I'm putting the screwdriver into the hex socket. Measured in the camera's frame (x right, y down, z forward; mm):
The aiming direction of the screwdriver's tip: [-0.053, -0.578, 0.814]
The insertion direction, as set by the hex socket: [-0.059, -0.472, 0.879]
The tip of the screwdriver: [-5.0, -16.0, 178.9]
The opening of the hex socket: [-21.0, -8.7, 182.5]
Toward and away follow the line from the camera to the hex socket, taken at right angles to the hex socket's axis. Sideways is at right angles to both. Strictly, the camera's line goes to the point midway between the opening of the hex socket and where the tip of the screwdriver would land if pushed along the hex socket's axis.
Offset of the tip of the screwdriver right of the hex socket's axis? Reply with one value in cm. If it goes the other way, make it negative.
1.57

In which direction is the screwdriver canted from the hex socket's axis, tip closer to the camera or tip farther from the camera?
Closer

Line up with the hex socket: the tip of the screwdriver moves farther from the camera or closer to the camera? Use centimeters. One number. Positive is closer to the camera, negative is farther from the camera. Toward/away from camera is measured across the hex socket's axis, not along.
-0.88
